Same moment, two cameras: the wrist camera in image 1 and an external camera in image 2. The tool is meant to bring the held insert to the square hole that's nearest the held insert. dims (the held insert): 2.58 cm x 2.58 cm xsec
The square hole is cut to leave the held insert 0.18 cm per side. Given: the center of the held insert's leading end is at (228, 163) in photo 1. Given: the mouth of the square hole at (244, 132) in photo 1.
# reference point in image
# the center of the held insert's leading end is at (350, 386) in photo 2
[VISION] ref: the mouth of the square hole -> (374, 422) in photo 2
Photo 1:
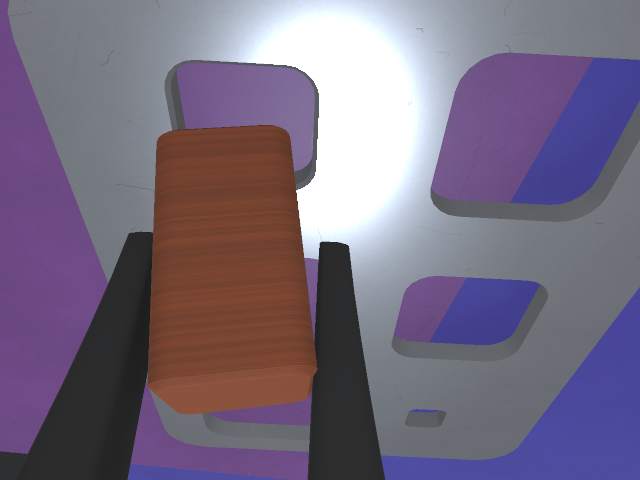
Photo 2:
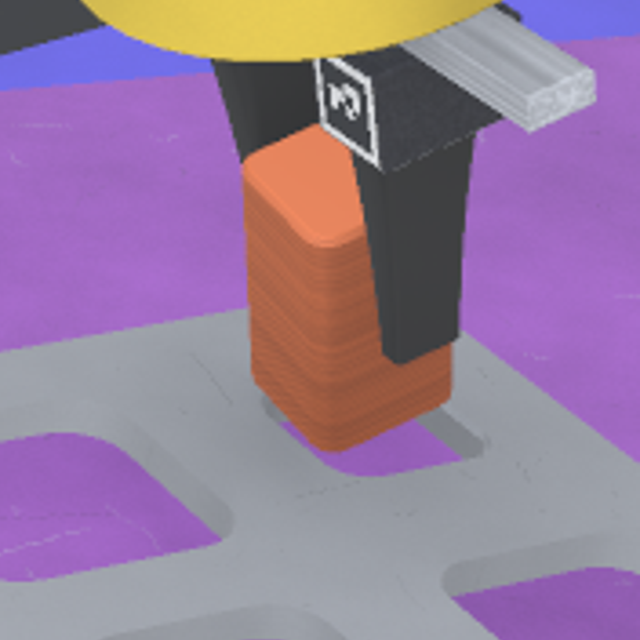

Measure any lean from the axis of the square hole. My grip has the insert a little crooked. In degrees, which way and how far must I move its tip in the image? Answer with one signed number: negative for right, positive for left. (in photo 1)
-14°
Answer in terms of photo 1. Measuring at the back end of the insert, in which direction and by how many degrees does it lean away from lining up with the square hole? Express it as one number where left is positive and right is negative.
-14°
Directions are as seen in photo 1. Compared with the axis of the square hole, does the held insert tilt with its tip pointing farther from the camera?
No
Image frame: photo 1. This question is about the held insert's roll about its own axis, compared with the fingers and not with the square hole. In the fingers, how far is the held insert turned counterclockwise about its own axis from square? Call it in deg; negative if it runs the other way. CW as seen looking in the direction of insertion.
-1
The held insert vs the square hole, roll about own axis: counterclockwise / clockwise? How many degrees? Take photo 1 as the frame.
0°
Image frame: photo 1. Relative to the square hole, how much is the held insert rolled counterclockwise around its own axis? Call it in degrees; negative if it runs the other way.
0
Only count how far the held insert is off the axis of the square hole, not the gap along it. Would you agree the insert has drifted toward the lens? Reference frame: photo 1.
No
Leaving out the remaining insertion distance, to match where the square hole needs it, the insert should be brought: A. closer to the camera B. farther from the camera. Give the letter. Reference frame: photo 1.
A
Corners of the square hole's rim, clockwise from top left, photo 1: (164, 63), (315, 71), (311, 189), (186, 183)
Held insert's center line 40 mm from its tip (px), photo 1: (237, 349)
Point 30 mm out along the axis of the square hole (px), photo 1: (220, 228)
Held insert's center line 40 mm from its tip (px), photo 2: (347, 207)
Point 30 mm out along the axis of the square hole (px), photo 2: (404, 260)
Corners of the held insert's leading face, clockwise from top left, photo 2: (251, 373), (372, 317), (452, 399), (328, 457)
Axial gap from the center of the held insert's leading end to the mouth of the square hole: 6.1 mm
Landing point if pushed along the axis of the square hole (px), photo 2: (345, 418)
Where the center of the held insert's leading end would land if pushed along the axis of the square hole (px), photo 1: (233, 147)
